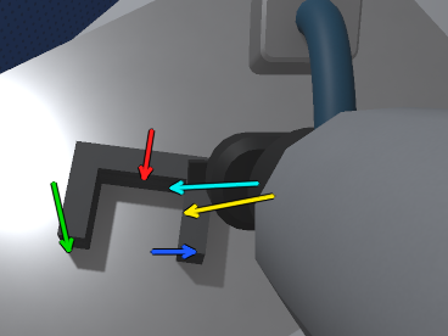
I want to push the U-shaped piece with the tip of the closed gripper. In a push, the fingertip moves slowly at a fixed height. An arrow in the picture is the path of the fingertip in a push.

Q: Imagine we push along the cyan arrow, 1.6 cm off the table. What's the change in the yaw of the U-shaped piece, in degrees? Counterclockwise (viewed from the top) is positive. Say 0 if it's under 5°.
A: 0

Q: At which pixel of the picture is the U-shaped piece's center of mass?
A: (140, 192)

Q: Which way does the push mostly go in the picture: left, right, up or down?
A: left

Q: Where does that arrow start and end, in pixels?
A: From (257, 183) to (171, 188)
